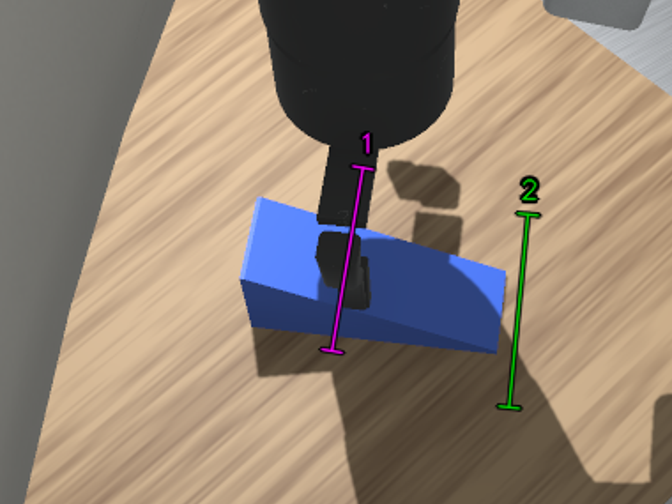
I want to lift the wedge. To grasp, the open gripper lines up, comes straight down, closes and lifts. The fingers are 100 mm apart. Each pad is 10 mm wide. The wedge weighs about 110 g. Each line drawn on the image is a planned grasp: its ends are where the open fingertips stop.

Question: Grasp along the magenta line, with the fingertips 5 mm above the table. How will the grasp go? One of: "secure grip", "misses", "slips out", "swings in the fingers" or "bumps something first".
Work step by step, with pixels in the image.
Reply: Open fingertips: [331, 351] and [362, 167]
Way in: clear.
The fingers overlap it by 28 mm from their tips.
Width at the pads: 41 mm
Once gripped, the pads press on it head-on.
Weight: about 110 g
Center of mass: [342, 280], 1 mm horizontally from the middle of where it's gripped
The pads can hold that.
Answer: secure grip
